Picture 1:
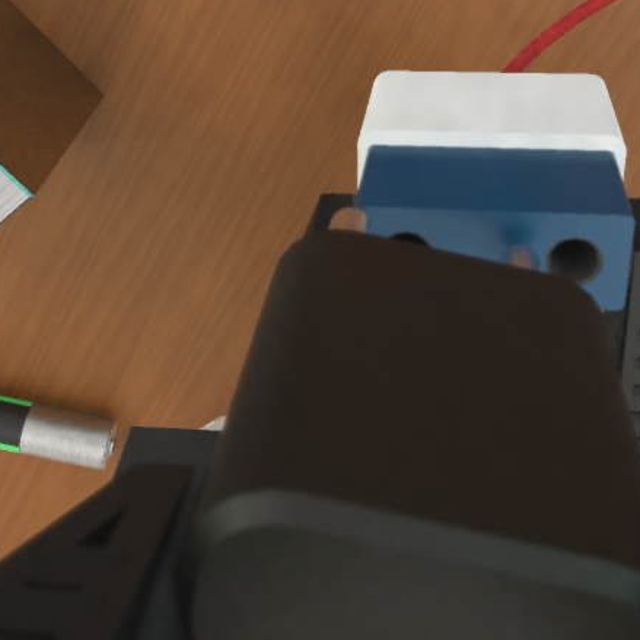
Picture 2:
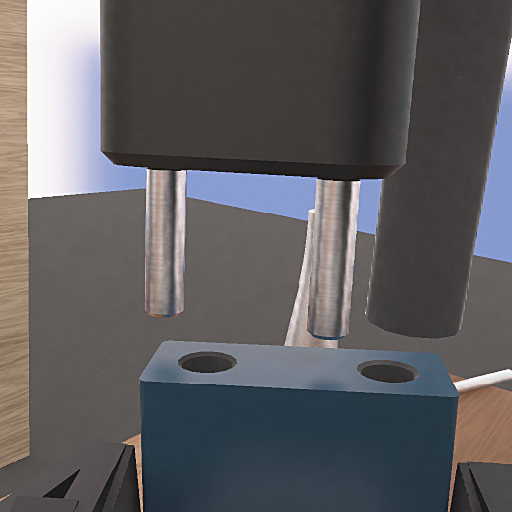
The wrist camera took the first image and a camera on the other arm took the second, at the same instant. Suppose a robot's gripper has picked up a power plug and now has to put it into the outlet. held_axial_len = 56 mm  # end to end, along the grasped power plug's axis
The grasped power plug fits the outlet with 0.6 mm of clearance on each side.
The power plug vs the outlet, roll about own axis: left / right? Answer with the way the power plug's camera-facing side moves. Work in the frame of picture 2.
Left
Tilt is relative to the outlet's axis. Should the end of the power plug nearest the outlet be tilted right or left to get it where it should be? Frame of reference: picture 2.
right
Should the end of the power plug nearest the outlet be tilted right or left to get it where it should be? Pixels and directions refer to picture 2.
right
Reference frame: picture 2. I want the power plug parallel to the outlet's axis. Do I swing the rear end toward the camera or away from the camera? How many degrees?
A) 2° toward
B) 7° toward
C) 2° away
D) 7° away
A
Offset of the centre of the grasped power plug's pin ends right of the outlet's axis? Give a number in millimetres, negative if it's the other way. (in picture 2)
-5.9
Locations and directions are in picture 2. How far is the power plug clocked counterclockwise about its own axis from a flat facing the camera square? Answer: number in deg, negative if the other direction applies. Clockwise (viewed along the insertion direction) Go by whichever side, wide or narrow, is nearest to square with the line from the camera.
-17
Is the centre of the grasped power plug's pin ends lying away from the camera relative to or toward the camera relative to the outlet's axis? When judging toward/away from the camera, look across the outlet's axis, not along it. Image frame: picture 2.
Away
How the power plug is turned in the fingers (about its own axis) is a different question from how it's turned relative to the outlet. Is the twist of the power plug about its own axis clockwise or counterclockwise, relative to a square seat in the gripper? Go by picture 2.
Clockwise
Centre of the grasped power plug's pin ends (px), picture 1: (434, 241)
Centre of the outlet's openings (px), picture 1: (489, 258)
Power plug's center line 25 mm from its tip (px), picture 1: (432, 367)
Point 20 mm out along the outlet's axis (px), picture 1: (490, 360)
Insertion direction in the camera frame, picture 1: [0.13, -0.45, 0.88]
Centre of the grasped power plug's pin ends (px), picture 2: (242, 324)
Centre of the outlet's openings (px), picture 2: (296, 365)
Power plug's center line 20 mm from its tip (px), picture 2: (250, 140)
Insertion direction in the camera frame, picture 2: [0.00, 0.97, 0.25]
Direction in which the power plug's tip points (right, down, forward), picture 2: [-0.04, 0.97, 0.22]
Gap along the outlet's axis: 3.2 mm
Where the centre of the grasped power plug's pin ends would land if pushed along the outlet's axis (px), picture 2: (242, 351)
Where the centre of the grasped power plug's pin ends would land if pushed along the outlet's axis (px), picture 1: (435, 228)
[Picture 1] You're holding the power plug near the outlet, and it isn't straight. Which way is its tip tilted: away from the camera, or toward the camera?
away
